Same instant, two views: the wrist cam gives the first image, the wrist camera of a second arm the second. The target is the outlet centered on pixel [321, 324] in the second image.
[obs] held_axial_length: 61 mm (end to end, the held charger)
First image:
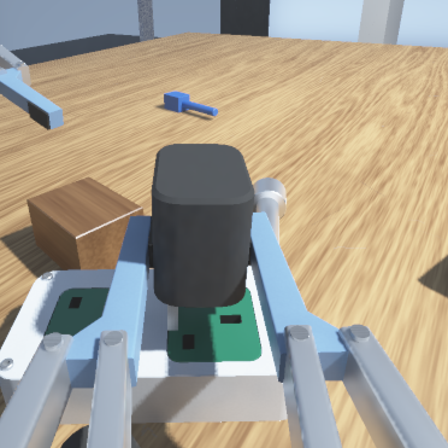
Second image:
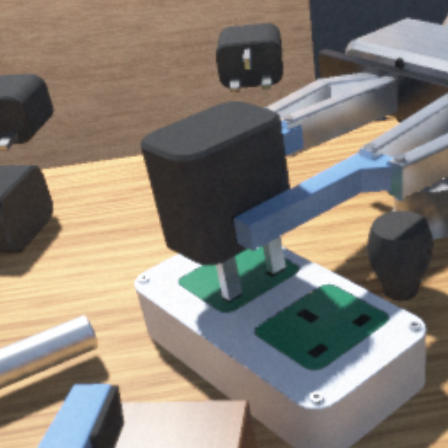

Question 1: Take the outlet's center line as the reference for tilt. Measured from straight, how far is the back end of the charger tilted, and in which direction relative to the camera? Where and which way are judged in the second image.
2°, away from the camera
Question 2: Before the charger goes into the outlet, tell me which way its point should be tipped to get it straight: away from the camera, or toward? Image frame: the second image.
Away
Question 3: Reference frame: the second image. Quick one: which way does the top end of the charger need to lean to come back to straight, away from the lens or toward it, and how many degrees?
Toward the lens, 2°
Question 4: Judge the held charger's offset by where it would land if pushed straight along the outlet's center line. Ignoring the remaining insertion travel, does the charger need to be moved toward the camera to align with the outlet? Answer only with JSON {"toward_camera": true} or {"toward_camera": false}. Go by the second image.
{"toward_camera": true}
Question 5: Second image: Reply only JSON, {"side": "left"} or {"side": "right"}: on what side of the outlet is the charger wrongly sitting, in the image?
{"side": "left"}
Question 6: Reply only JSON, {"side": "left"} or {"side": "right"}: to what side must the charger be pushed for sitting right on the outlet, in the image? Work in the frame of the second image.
{"side": "right"}
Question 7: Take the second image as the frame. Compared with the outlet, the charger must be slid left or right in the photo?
Right
